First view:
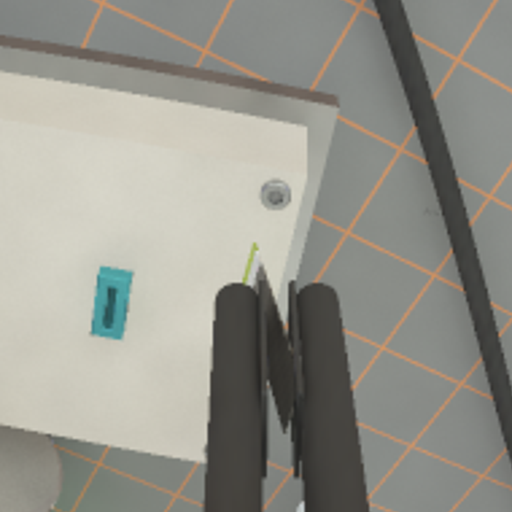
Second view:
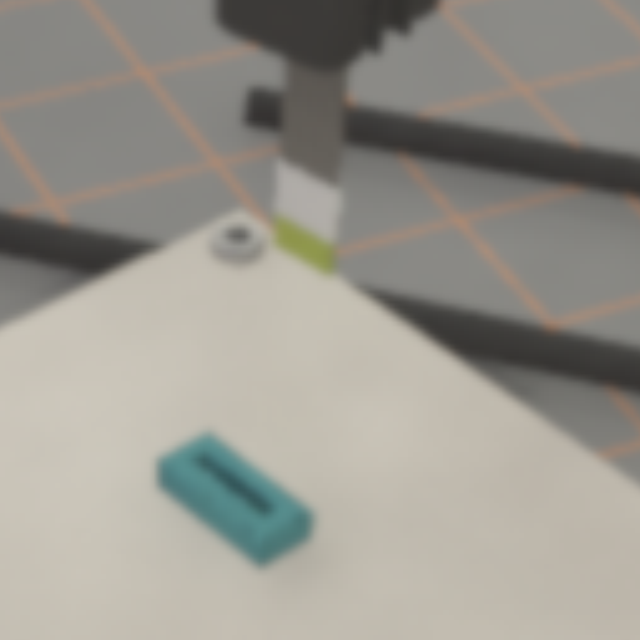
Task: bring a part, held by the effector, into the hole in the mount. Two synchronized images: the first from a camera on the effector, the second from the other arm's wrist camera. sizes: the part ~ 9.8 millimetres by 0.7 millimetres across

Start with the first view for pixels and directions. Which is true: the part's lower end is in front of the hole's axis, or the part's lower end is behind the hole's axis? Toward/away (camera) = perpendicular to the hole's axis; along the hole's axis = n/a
in front
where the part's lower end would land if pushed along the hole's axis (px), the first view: (249, 255)

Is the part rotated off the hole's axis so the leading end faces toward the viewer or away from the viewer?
away

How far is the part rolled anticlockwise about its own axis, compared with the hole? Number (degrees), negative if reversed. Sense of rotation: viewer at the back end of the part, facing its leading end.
-4
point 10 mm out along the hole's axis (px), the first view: (101, 334)
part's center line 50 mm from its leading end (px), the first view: (287, 388)
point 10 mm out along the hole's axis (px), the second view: (238, 405)
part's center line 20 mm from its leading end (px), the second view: (315, 84)

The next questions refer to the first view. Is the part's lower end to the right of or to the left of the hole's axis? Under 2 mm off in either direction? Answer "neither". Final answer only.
right

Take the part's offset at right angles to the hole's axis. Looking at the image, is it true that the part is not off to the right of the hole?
No
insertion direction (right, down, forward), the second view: [-0.04, 0.68, 0.74]
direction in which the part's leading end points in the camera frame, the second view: [-0.06, 0.81, 0.58]
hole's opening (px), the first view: (109, 309)
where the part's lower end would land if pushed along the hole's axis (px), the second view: (301, 285)
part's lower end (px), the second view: (302, 260)
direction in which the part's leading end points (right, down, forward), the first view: [-0.12, -0.45, 0.89]
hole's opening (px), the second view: (234, 482)
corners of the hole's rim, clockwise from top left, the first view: (108, 287), (116, 289), (111, 330), (102, 328)
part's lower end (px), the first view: (248, 264)

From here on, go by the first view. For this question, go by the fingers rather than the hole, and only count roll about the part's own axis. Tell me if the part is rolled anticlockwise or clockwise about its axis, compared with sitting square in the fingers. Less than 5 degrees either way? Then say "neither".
clockwise

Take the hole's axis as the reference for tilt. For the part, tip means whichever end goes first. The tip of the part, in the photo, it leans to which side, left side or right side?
left

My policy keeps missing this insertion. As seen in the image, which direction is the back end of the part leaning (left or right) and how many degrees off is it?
Right, 8 degrees

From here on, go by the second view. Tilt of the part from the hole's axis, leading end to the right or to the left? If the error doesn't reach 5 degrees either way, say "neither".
neither

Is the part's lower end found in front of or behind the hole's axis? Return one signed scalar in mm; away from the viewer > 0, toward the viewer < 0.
+34
